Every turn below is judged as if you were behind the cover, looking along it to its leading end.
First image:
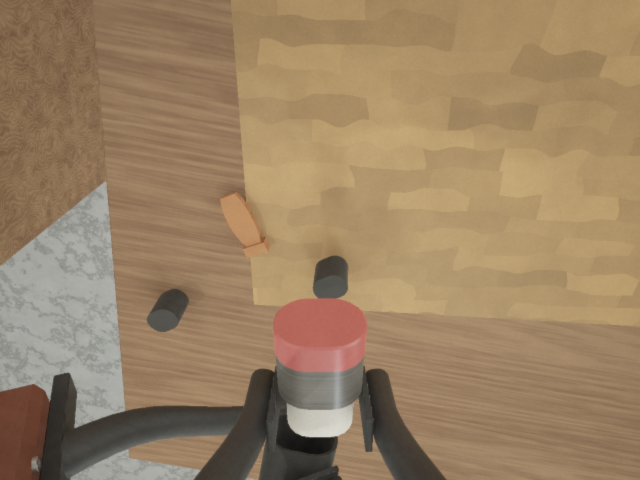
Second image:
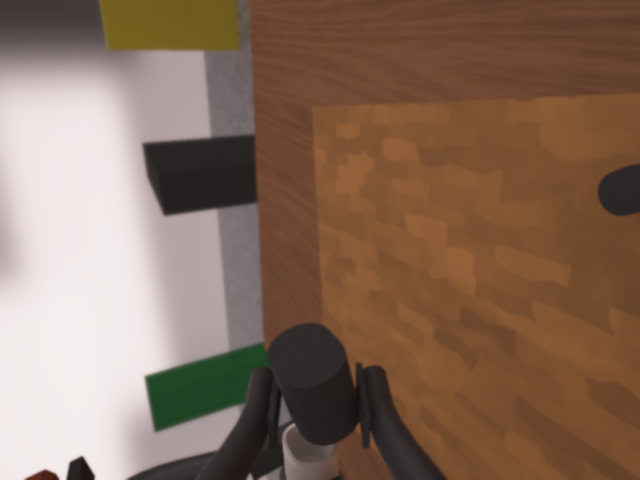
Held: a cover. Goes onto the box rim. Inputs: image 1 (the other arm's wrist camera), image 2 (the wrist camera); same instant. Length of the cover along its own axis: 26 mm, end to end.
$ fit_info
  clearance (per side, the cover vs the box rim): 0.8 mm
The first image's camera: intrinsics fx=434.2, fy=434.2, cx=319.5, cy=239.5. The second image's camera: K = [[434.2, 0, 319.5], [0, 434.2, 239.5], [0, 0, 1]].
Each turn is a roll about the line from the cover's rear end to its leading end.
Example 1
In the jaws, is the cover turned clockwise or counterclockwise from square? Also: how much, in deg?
counterclockwise, 29 degrees

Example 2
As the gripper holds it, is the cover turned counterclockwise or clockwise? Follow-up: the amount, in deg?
counterclockwise, 29 degrees
